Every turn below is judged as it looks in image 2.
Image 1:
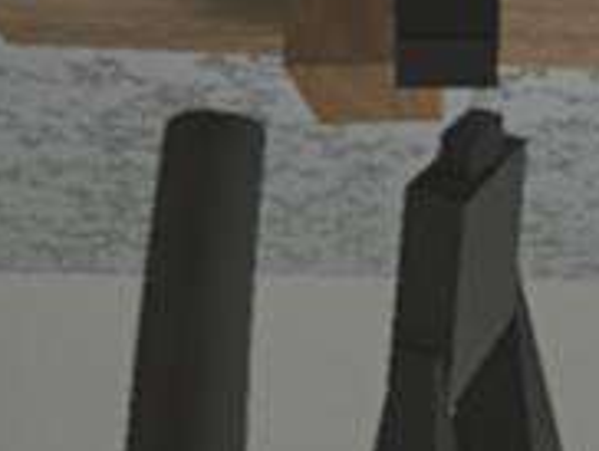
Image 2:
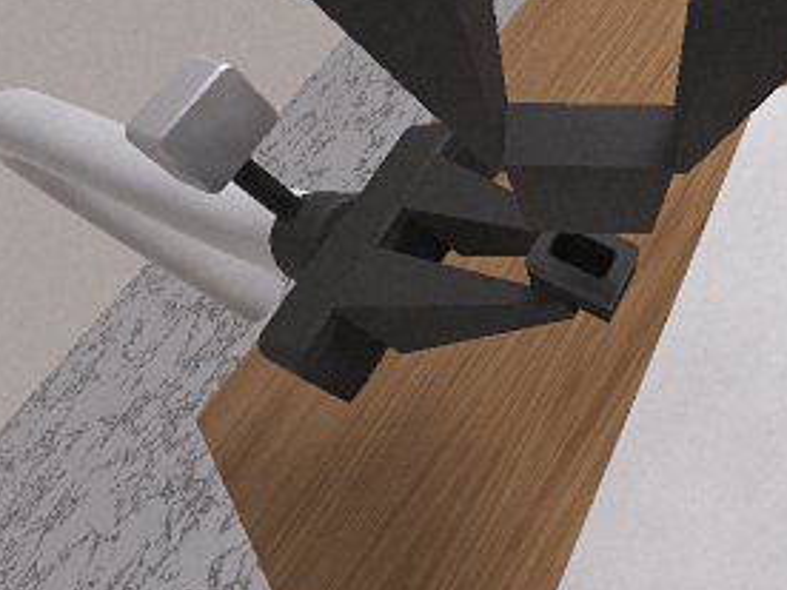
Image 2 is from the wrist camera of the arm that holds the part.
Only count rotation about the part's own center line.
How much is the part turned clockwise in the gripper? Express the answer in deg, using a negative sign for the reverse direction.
0
